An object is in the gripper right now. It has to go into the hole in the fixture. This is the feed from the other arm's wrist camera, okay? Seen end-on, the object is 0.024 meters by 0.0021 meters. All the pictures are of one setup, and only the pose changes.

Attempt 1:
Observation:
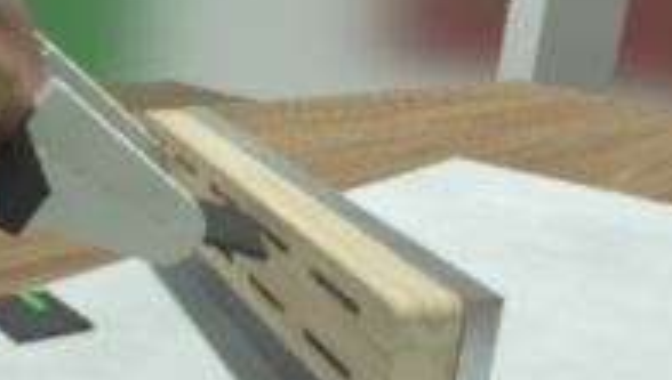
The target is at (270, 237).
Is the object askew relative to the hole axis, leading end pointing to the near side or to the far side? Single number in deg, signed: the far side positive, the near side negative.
0
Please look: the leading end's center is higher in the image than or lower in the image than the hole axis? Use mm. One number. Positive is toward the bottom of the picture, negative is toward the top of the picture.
-0.3
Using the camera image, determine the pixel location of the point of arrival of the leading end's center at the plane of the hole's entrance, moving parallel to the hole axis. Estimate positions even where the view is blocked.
(270, 236)

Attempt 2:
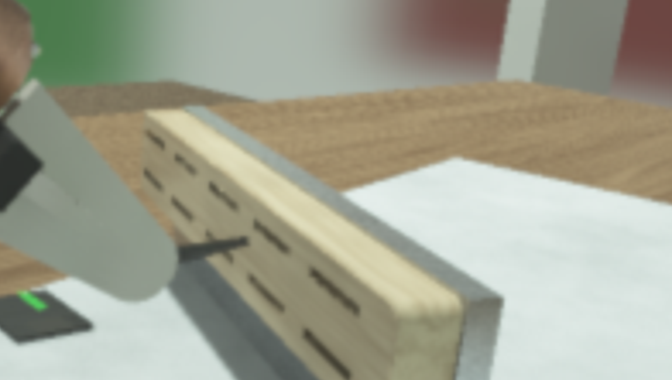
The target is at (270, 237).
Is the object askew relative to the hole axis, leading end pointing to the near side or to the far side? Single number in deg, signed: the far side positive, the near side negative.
14
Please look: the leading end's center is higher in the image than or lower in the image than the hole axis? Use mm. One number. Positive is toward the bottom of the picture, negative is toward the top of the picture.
2.4
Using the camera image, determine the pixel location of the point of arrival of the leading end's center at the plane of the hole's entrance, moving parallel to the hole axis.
(276, 247)

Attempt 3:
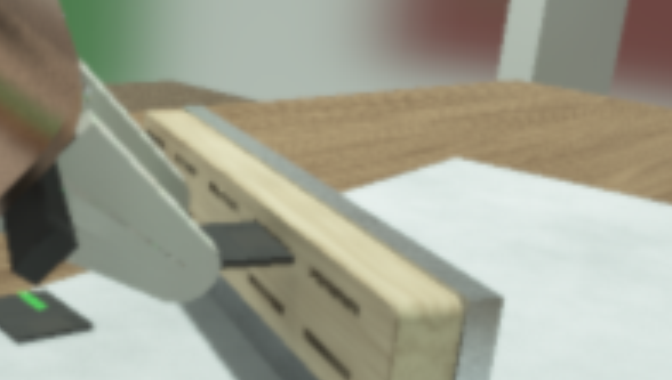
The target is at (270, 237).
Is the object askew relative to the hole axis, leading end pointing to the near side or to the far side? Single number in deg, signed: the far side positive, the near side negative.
1
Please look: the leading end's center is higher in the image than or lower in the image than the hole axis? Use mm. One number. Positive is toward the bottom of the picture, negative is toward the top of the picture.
1.0
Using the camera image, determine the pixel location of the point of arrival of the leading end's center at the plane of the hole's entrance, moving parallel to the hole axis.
(276, 241)

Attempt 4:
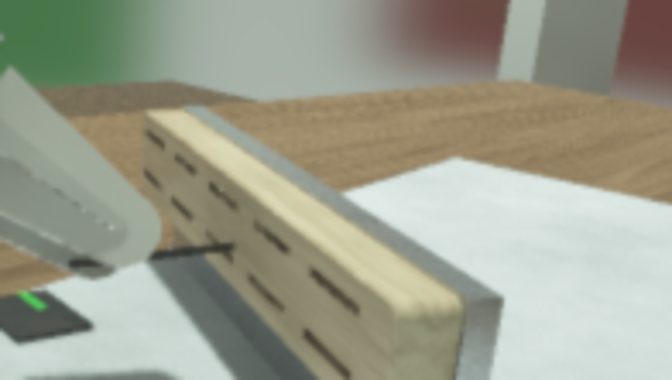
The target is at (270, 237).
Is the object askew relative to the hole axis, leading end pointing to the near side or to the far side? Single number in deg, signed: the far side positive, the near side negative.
16
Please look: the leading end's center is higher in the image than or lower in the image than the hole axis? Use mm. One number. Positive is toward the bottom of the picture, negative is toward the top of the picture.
2.4
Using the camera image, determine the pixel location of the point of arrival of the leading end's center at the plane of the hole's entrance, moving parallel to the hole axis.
(249, 247)

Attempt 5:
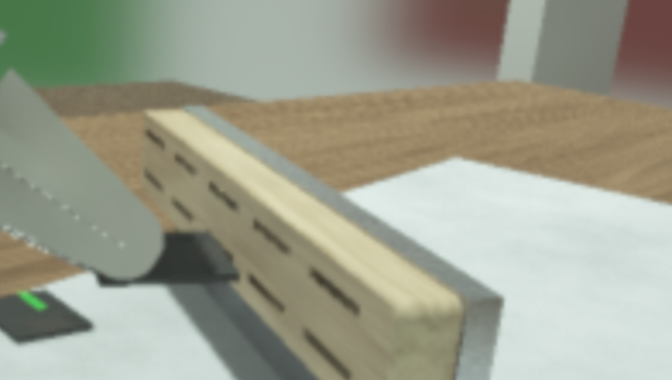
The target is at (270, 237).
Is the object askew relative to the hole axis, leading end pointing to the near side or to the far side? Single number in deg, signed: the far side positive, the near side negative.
0
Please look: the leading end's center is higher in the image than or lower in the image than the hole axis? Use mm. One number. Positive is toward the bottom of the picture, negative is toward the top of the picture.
4.0
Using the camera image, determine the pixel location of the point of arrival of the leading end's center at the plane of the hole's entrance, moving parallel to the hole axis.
(269, 254)

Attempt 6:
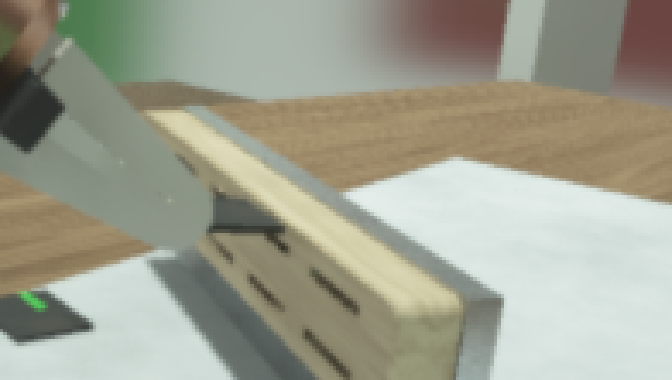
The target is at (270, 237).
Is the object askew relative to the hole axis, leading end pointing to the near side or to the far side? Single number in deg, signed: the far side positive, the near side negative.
4
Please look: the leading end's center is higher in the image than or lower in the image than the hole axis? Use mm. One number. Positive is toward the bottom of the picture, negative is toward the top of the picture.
-5.2
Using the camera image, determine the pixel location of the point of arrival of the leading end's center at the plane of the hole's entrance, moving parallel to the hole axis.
(271, 215)

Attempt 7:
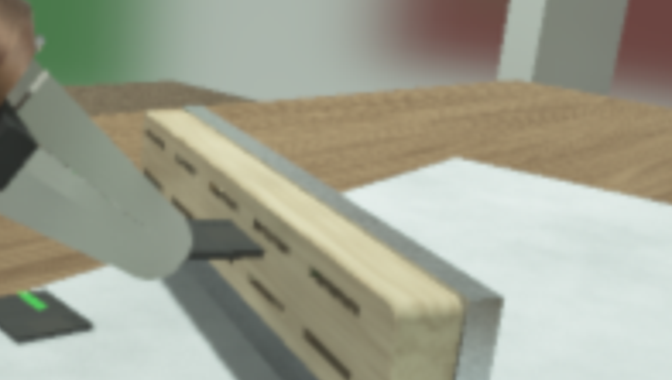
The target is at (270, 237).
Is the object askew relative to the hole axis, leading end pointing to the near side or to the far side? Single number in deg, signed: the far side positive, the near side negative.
0
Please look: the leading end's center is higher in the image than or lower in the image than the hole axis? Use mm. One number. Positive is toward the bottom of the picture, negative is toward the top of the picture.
0.0
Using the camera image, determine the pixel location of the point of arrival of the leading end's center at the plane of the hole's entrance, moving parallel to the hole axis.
(270, 237)

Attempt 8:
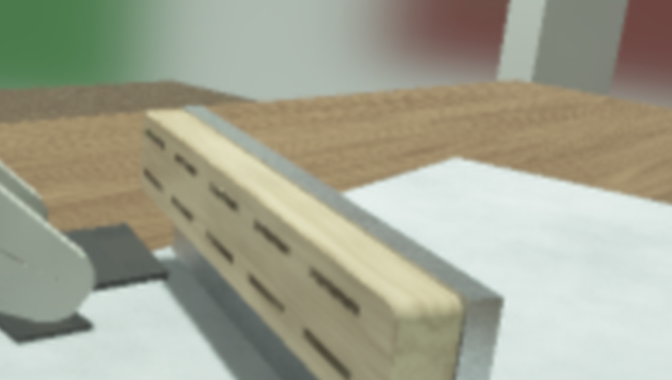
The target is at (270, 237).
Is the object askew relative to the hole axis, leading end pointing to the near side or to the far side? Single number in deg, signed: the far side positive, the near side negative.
8
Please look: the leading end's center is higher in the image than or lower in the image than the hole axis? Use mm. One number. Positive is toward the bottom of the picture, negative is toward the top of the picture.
2.2
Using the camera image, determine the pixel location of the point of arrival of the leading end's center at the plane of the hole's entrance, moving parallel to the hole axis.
(269, 246)
